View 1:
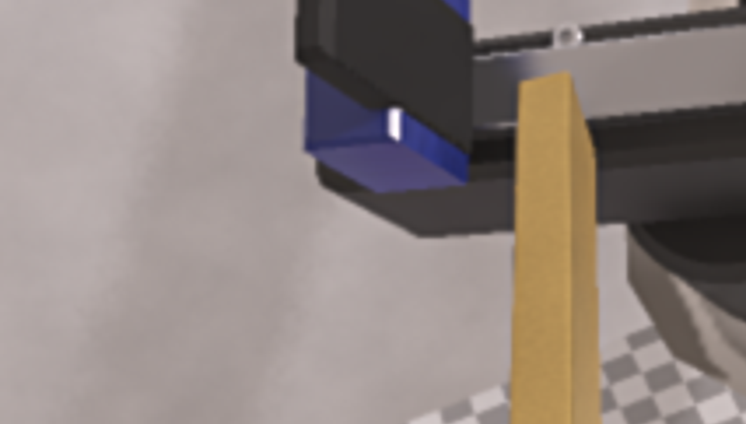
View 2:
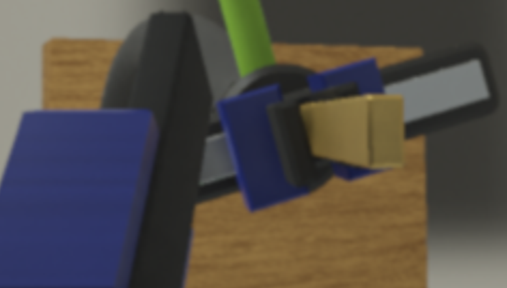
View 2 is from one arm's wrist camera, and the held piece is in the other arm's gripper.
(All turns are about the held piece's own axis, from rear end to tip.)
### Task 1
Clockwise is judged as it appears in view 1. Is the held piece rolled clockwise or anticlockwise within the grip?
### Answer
Anticlockwise
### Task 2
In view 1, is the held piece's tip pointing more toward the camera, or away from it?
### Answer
Away
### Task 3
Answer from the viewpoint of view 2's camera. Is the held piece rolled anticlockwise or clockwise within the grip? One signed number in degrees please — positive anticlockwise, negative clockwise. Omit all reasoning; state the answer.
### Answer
-15.2
